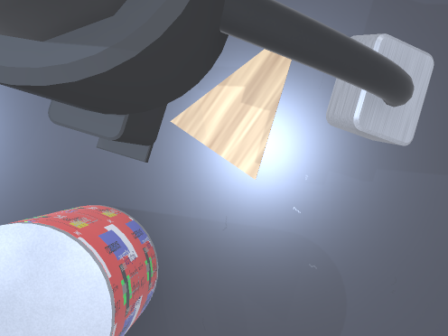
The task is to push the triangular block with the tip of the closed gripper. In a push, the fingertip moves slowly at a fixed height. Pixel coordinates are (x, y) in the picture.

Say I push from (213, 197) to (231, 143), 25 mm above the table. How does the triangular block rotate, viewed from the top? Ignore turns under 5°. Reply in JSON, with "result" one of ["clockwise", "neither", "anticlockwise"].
{"result": "neither"}
